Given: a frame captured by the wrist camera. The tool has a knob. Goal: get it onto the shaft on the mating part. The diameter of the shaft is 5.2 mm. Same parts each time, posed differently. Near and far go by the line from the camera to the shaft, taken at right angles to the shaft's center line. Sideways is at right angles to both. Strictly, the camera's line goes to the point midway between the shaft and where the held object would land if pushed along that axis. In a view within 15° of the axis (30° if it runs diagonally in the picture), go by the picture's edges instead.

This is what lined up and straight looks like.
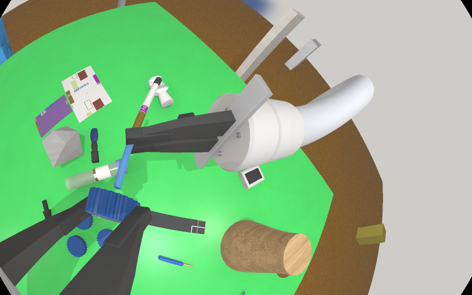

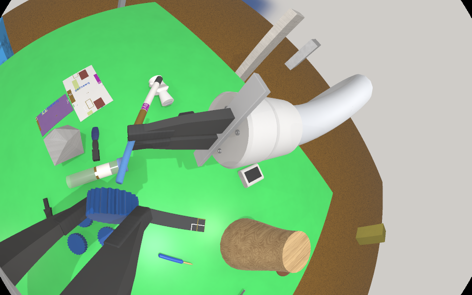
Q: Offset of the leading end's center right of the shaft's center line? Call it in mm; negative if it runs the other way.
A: -1.7
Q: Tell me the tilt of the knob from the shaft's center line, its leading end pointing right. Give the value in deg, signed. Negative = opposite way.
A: -10
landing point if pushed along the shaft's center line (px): [116, 182]
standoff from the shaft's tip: 10.3 mm

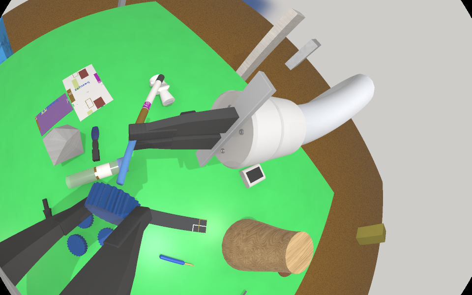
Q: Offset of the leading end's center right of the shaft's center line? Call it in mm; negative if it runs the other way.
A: -0.2
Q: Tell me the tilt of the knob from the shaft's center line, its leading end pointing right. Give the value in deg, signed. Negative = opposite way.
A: 7
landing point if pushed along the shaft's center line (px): [119, 185]
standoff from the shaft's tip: 8.1 mm

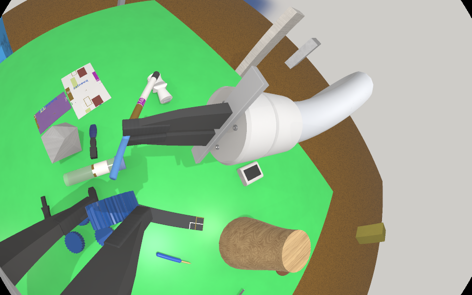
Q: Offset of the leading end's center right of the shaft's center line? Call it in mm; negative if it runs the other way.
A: 1.0
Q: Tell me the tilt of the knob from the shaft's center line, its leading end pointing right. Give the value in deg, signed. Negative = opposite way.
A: -34
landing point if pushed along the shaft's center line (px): [113, 179]
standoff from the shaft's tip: 12.9 mm

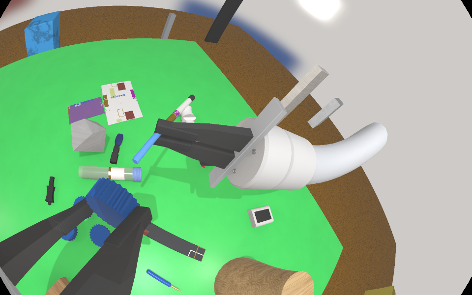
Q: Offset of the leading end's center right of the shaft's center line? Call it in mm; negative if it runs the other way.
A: 5.1
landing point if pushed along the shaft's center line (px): [138, 168]
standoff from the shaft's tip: 26.7 mm

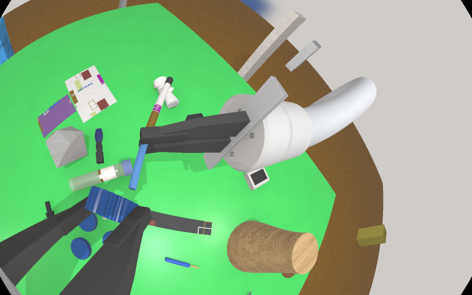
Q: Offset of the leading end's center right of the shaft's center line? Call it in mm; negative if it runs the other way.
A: -8.9
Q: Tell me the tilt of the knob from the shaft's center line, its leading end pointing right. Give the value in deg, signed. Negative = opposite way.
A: 5
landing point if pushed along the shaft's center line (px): [118, 187]
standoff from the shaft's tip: 7.0 mm

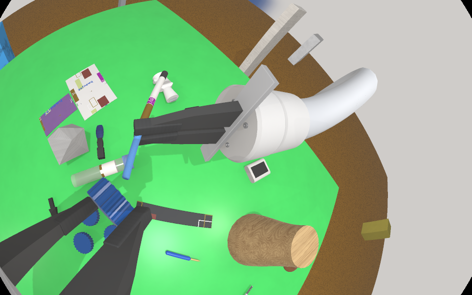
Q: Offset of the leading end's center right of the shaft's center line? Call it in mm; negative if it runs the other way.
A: -0.7
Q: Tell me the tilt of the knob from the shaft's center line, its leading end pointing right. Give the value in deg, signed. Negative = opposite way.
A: 32
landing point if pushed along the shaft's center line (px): [124, 179]
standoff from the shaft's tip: 13.0 mm

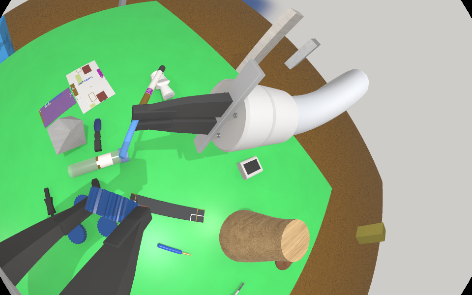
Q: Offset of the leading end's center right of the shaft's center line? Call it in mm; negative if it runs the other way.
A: 3.2
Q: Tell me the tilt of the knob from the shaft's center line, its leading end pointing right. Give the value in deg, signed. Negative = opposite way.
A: 3
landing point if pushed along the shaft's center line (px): [125, 158]
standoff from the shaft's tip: 27.3 mm
